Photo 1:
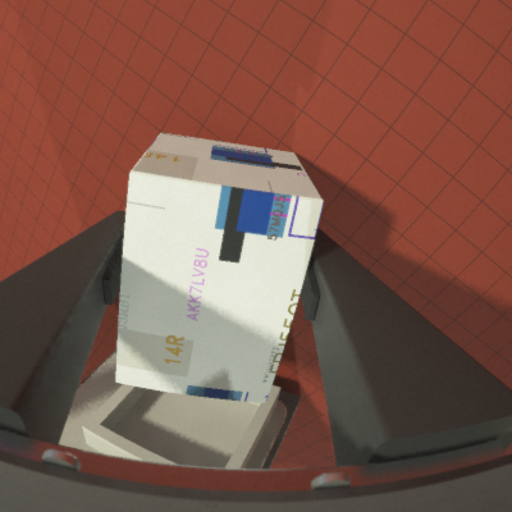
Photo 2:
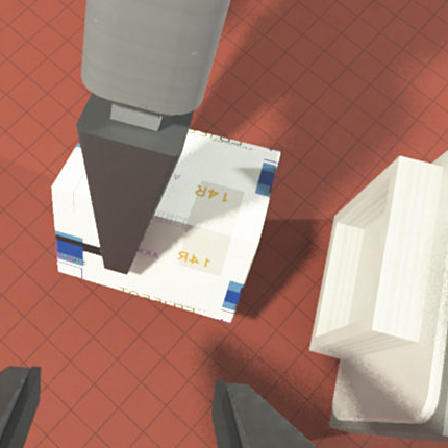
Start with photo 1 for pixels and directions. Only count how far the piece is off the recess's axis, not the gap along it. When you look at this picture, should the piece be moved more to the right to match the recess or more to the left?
left

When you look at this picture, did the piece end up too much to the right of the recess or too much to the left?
right

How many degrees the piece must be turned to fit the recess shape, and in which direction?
23° clockwise

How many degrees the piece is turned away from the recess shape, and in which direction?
23° counterclockwise

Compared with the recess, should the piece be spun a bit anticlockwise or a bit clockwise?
clockwise

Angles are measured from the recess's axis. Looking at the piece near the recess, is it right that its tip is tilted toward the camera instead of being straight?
Yes

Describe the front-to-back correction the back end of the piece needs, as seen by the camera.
Leaning toward the camera

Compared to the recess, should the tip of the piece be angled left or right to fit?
Right.

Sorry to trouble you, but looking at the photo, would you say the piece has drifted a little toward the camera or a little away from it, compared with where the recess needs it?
away

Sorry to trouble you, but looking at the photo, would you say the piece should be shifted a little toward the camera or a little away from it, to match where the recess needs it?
toward
